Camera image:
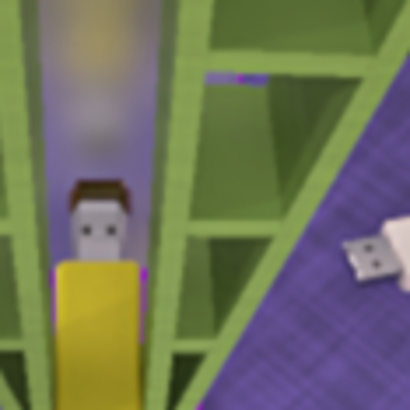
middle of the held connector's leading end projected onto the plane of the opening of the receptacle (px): (99, 179)
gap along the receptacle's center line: 7.2 mm
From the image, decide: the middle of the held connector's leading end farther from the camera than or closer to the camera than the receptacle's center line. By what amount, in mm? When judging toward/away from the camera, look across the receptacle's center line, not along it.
closer, 4.4 mm
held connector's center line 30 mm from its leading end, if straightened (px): (98, 387)
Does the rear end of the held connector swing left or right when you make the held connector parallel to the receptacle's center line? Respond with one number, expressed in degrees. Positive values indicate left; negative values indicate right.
0
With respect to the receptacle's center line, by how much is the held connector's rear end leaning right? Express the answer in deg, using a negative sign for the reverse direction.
0
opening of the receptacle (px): (100, 197)
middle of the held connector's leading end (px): (99, 215)
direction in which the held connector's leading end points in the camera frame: [0.00, -0.87, 0.49]
